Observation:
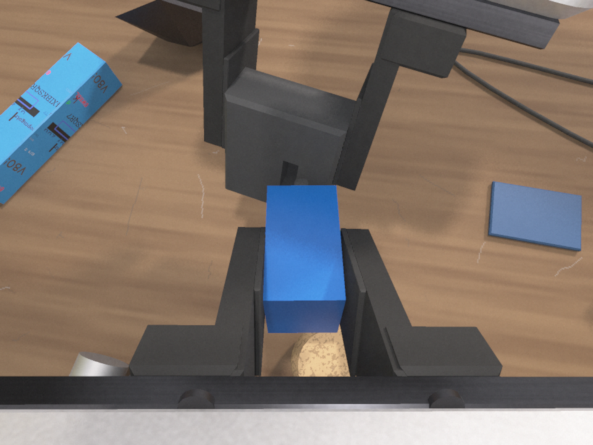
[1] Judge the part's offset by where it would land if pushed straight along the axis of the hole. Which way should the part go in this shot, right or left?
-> It should go left.

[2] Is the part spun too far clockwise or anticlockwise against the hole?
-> anticlockwise

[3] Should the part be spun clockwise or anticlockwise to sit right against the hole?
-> clockwise

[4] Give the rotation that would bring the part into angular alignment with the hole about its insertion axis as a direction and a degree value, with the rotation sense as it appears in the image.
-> clockwise 7 deg

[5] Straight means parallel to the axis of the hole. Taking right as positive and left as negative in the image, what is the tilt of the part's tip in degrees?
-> -20°

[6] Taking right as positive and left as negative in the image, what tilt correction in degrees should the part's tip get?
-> 20°
